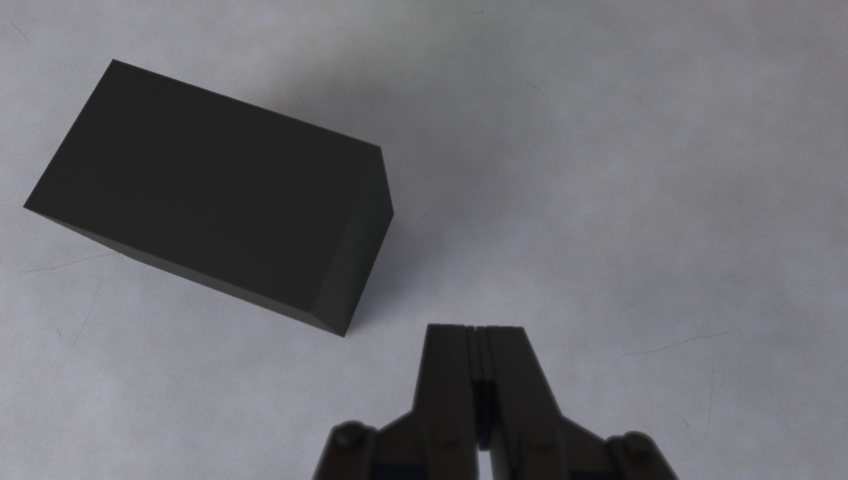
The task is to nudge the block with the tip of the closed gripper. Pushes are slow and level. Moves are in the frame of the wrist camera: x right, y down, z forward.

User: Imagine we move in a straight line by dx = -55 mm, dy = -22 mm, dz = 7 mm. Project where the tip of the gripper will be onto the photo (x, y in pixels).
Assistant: [255, 264]

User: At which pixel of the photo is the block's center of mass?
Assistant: [239, 211]

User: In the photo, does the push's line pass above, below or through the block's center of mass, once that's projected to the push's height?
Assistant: Below it

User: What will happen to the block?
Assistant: It slides, and turns clockwise by about 15° (seen from above).

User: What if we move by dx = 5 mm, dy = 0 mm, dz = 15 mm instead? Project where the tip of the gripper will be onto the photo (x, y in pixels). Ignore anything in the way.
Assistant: [487, 346]

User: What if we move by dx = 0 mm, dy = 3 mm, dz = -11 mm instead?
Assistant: [478, 383]

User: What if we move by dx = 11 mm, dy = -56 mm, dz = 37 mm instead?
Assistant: [499, 150]
